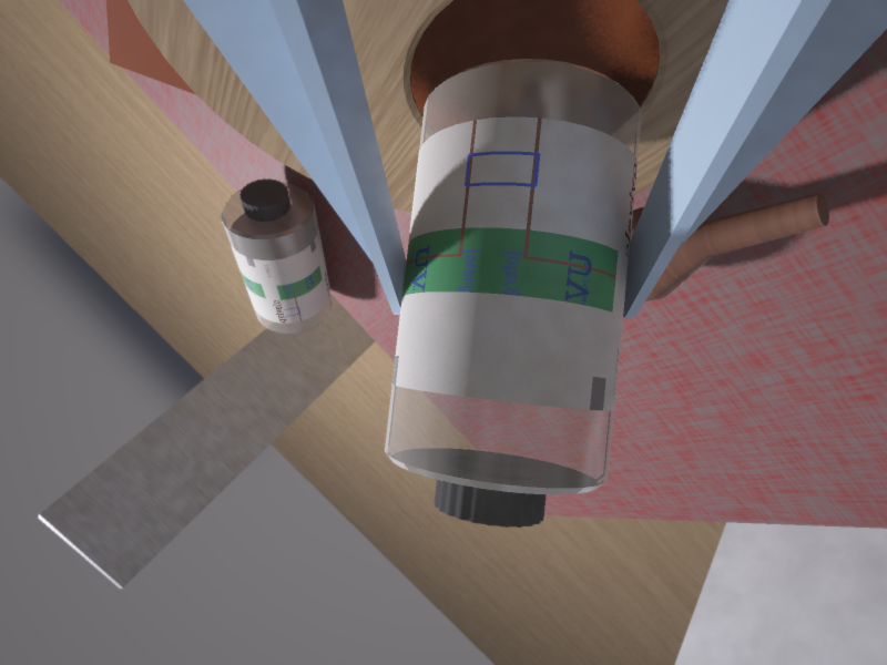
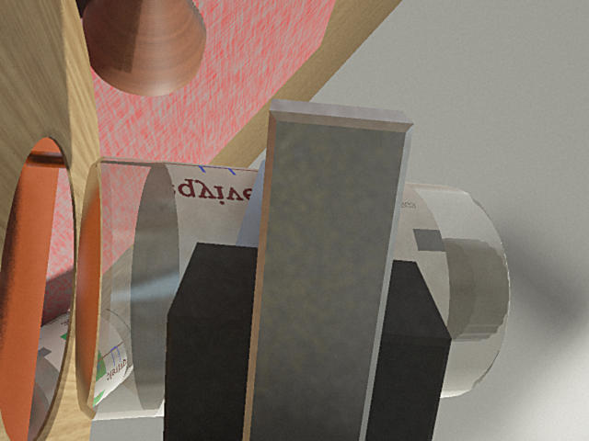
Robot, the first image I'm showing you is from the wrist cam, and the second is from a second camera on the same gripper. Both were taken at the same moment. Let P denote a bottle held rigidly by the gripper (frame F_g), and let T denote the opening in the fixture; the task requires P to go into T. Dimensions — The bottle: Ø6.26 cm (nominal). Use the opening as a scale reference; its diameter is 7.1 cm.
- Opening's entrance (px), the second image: (49, 289)
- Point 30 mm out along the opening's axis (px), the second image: (178, 294)
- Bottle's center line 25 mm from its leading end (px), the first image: (521, 200)
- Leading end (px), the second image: (85, 285)
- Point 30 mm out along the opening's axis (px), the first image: (530, 176)
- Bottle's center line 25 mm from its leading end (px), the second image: (188, 286)
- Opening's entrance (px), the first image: (530, 89)
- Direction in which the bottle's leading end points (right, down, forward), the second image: [-0.92, -0.05, -0.39]

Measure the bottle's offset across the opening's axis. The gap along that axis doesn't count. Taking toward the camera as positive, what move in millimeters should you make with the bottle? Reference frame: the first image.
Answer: 2.9 mm

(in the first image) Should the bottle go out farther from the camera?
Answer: No
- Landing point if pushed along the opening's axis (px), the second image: (52, 283)
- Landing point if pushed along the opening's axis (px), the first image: (529, 96)
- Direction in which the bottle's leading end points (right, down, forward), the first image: [0.11, -0.99, 0.05]

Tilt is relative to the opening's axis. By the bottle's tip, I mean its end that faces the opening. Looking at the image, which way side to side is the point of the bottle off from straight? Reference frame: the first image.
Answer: Right

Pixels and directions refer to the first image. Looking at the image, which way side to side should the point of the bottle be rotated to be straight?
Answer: Left
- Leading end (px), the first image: (529, 118)

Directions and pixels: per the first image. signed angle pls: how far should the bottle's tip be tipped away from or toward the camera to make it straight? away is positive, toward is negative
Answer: +14°

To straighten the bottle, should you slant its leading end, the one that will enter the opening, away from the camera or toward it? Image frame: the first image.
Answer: away
